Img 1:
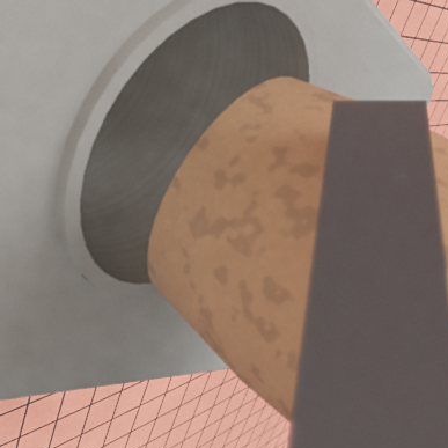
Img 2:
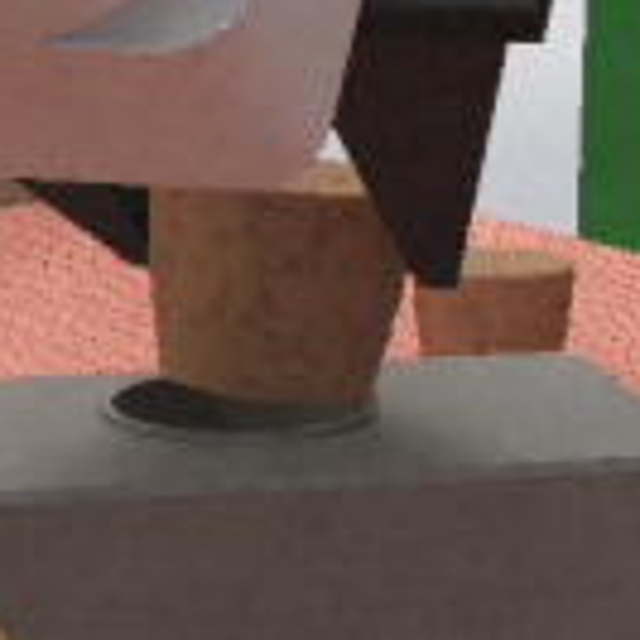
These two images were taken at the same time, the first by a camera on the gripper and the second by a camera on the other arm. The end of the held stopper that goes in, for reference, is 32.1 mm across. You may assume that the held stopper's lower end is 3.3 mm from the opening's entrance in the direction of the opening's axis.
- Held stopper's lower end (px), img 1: (236, 191)
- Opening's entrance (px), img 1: (209, 153)
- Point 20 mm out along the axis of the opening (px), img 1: (357, 253)
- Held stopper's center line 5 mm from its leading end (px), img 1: (273, 215)
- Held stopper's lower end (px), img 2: (266, 377)
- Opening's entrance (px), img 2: (239, 399)
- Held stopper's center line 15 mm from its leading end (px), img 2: (278, 259)
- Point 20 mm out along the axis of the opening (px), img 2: (238, 243)
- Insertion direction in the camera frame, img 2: [0.00, 0.95, 0.30]
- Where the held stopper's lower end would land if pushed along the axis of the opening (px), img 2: (266, 402)
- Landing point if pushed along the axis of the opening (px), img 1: (214, 176)
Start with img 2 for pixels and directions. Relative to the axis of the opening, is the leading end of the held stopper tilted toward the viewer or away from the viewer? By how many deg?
0.8 degrees toward
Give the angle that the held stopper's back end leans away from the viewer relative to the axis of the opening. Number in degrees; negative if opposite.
+0.8
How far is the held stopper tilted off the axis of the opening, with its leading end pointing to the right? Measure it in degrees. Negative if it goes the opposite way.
-6.2
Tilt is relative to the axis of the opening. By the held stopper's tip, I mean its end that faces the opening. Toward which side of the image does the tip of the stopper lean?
Left
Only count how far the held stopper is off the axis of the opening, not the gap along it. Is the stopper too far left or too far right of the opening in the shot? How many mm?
Right, 3.3 mm
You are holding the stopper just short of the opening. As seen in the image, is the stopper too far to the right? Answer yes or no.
Yes
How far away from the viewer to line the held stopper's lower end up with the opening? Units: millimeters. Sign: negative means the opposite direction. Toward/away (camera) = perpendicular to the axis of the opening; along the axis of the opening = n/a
+1.5
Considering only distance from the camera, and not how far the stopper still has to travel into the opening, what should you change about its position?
Move it farther from the camera
